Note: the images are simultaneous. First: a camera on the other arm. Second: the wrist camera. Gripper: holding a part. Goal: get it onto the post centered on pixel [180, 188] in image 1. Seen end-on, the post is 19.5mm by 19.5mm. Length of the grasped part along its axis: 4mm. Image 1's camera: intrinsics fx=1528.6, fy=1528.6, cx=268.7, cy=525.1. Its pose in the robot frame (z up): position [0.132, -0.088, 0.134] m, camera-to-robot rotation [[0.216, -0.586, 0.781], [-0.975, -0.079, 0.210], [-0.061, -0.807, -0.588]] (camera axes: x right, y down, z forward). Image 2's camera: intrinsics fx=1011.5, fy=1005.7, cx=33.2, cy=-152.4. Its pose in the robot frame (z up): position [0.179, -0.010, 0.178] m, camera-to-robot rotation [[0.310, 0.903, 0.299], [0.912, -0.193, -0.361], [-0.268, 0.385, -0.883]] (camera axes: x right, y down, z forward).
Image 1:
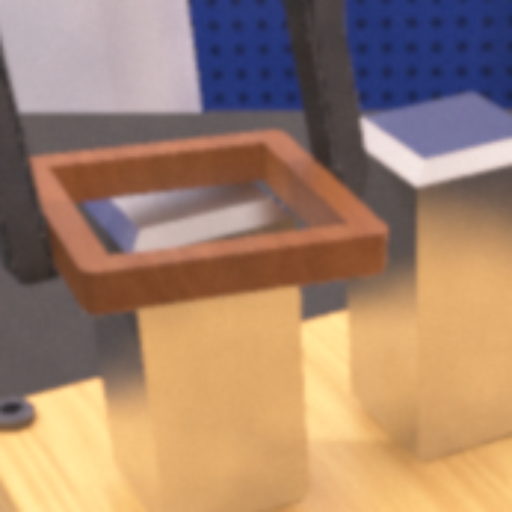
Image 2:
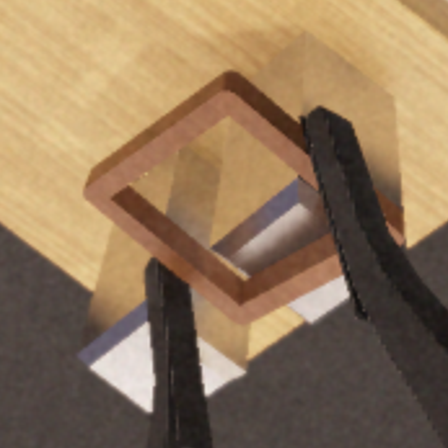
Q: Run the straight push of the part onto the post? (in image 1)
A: No. Tilt the part's rear end 4 degrees to the left and 2 degrees nearer to the camera, pivoting on its leading end. Turn it 4 degrees anticlockwise, as seen from its rear end. Move the part 15.9 mm further from the camera. Then guide it straight on.

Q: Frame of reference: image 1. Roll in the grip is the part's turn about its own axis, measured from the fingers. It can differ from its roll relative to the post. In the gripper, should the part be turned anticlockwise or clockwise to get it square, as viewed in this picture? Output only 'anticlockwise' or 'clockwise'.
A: anticlockwise

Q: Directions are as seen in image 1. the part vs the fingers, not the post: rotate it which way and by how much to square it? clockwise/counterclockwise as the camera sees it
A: counterclockwise, 6°

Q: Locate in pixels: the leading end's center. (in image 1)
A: (193, 234)

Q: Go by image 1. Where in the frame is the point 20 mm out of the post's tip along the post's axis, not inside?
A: (162, 11)

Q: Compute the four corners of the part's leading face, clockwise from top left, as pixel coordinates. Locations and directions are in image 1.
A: (13, 199), (280, 167), (390, 274), (85, 318)

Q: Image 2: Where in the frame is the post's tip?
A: (305, 264)

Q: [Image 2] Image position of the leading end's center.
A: (239, 191)

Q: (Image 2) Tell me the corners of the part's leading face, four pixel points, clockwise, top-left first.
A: (86, 171), (232, 64), (409, 214), (245, 302)

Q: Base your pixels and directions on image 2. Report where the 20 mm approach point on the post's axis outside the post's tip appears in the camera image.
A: (300, 384)

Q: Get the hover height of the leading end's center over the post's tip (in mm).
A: 1.6 mm

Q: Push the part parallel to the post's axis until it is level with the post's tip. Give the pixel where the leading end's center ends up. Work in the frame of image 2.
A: (240, 183)

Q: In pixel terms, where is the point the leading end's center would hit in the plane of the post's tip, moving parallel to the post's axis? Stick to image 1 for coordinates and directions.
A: (194, 249)

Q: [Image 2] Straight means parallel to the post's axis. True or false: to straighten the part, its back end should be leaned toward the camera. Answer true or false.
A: true

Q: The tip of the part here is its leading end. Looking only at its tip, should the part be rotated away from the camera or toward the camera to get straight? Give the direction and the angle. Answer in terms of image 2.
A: Away from the camera, 4°
